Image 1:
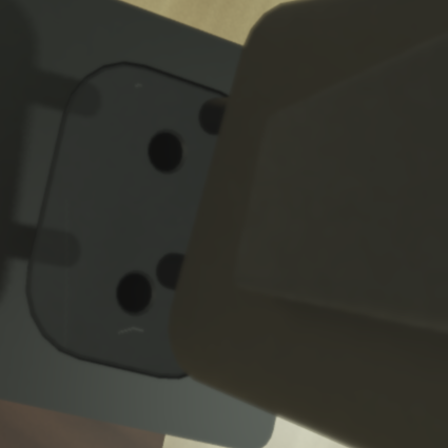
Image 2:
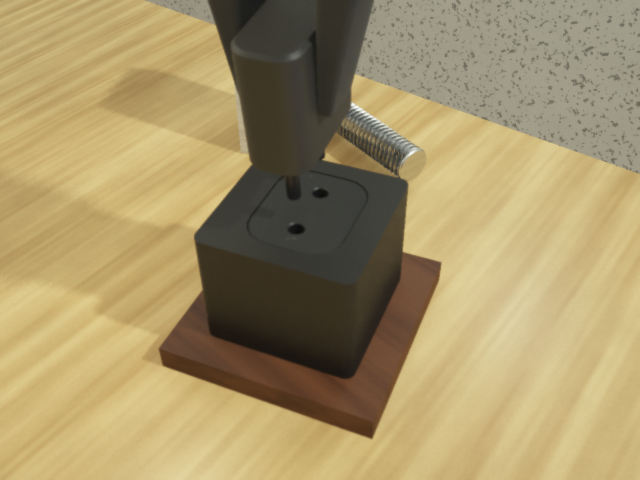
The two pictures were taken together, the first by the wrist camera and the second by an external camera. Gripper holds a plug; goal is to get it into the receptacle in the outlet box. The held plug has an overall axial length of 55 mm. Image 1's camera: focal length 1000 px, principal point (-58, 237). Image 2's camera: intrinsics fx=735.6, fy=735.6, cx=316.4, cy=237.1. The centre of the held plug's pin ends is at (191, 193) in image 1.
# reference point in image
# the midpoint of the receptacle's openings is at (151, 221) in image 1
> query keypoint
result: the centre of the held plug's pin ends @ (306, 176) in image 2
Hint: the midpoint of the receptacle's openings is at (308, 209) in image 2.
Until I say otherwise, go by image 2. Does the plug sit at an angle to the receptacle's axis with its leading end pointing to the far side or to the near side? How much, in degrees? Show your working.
Leading end at (306, 176)
50 mm back along its center line: (293, 31)
If it were straight, that would be at (302, 22)
The difference has a component of 7.7 px to the near side
At about 1.72 px/mm, that's 7.7 / 1.72 = 4.5 mm
Its rear end leans asin(4.5 / 50) = 5° that way, so its leading end points to the far side
Answer: far side, 5°

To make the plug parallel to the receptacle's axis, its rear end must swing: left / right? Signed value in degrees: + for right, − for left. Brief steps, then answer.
Leading end at (306, 176)
50 mm back along its center line: (293, 31)
If it were straight, that would be at (302, 22)
The difference has a component of 9.6 px left
At about 3.85 px/mm, that's 9.6 / 3.85 = 2.5 mm
Its rear end leans asin(2.5 / 50) = 3° that way, so its leading end points right
Answer: 3

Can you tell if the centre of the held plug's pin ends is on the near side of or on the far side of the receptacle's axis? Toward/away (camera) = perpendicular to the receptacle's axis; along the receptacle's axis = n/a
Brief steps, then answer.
Image 2: leading end at (306, 176), receptacle at (308, 209)
Image 1: leading end at (191, 193), receptacle at (151, 221)
Let g be the gap along the axis, d the offset away from image 2's camera, and s the offset to the right in image 2
s ≈ -0.4 mm
In image 2 it looks 10.3 mm out along the axis: 0.77 g + 0.63 d = 10.3
In image 1 it looks -3.3 mm across the axis (down is positive): -0.99 d - 0.15 s = -3.3
Solving: g = 10.6 mm, d = 3.4 mm
Answer: far side

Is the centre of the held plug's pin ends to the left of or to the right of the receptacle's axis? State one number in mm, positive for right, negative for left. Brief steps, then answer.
Leading end at (306, 176), receptacle at (308, 209)
Gap along the axis ≈ 10.5 mm
Pushed straight in, it lands at (307, 203)
Its miss has a component of 1.2 px left
Scale that way ≈ 3.18 px/mm
Offset = 1.2 / 3.18 = 0.4 mm
Answer: -0.4
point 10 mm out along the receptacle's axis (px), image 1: (195, 220)
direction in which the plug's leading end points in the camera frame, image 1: [-0.29, -0.10, 0.95]
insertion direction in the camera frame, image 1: [-0.33, 0.00, 0.94]
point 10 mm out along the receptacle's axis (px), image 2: (308, 184)
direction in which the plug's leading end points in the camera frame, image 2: [0.06, 0.69, 0.73]
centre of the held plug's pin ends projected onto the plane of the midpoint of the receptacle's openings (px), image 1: (145, 197)

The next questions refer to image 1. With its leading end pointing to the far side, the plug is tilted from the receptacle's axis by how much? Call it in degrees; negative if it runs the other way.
2

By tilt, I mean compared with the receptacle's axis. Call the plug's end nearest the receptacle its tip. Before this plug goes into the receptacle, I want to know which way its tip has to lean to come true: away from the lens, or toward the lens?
Toward the lens
